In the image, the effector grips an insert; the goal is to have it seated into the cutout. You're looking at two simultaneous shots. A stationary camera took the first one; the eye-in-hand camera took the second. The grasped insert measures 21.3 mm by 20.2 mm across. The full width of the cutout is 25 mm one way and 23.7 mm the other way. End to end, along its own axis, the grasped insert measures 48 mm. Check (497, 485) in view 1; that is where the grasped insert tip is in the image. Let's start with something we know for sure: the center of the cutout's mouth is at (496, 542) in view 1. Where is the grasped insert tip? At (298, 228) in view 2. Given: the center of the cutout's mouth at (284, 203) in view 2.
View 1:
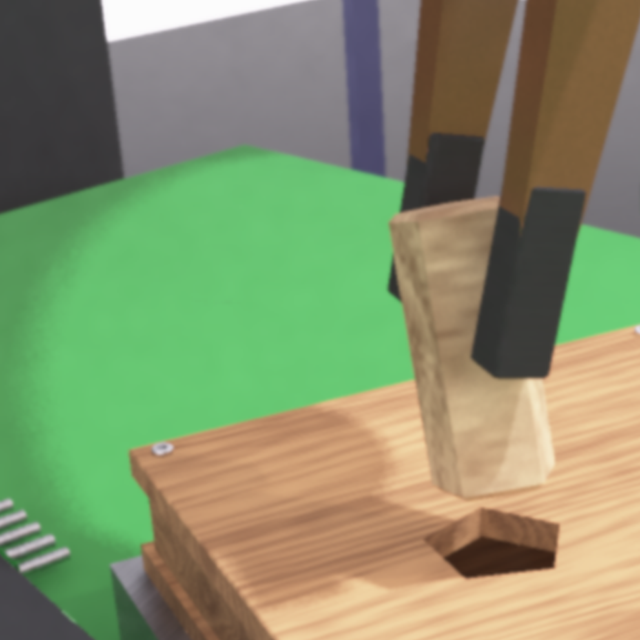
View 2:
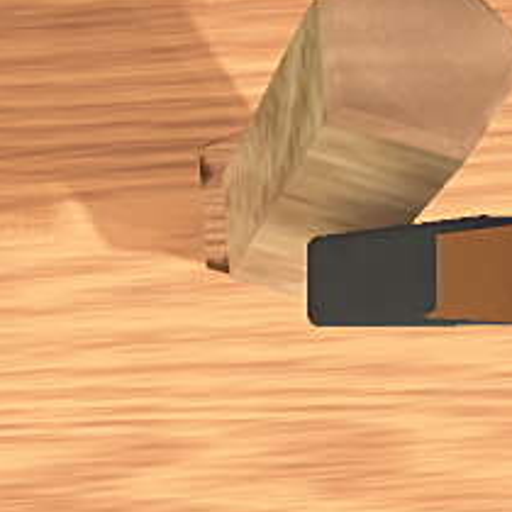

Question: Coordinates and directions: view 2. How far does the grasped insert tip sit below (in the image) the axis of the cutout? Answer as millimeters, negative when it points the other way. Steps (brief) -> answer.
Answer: Leading end at (298, 228), cutout at (284, 203)
Gap along the axis ≈ 13.9 mm
Pushed straight in, it lands at (270, 236)
Its miss has a component of 33.0 px toward the bottom of the picture
Scale that way ≈ 7.78 px/mm
Offset = 33.0 / 7.78 = 4.2 mm
Answer: 4.2
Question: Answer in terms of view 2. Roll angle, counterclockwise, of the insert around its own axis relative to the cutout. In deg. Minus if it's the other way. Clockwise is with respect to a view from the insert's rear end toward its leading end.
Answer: -4
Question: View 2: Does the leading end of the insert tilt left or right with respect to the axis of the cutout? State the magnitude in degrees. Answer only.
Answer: 1° right
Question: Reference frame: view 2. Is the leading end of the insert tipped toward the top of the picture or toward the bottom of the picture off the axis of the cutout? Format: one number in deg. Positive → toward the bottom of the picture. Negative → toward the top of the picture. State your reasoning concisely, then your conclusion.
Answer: Leading end at (298, 228)
30 mm back along its center line: (368, 127)
If it were straight, that would be at (377, 208)
The difference has a component of 83.2 px toward the top of the picture
At about 9.75 px/mm, that's 83.2 / 9.75 = 8.5 mm
Its rear end leans asin(8.5 / 30) = 16° that way, so its leading end points toward the bottom of the picture
Answer: 16
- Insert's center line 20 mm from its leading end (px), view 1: (478, 369)
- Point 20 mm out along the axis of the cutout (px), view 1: (495, 440)
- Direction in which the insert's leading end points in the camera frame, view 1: [0.17, 0.97, 0.17]
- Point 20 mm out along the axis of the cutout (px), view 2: (328, 188)
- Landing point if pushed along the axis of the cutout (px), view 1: (498, 556)
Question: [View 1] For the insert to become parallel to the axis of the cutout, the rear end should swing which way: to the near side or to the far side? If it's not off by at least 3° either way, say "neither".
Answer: Near side
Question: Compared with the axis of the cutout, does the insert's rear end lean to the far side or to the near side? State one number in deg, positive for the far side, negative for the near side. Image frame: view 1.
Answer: 14
